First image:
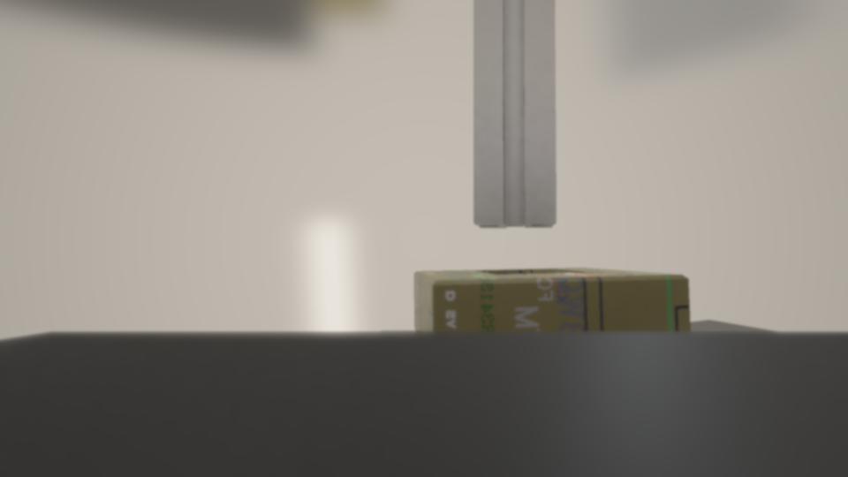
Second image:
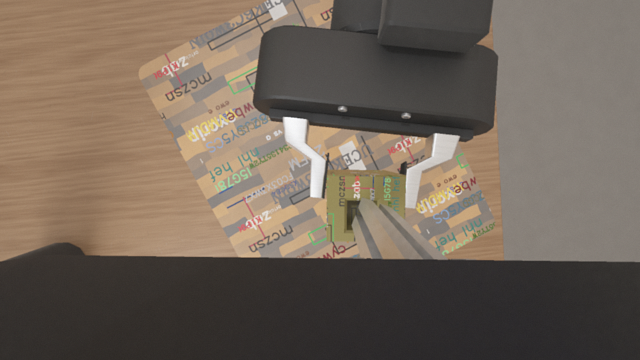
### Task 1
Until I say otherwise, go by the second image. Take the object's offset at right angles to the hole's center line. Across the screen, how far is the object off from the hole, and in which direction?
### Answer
3.3 mm to the right

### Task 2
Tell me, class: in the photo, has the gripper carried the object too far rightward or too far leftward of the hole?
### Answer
It has carried it too far rightward.

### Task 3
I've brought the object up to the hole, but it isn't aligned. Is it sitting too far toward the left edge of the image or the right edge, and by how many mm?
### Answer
The right edge, 3.3 mm

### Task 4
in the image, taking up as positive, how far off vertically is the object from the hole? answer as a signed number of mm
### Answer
+1.6 mm

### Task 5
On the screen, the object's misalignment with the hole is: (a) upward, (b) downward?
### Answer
(a) upward

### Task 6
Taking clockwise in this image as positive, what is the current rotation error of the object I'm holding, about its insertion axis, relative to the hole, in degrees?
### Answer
+19°

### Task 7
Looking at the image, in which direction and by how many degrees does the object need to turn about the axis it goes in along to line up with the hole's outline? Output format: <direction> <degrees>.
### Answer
counterclockwise 19

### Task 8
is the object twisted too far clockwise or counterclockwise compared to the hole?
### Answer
clockwise

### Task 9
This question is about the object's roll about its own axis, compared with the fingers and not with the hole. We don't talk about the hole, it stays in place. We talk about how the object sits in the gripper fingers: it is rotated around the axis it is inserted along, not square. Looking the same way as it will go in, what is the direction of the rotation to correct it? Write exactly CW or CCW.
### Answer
CCW

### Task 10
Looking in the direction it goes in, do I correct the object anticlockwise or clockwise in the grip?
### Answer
anticlockwise

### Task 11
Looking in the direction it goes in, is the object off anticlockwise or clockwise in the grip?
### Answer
clockwise
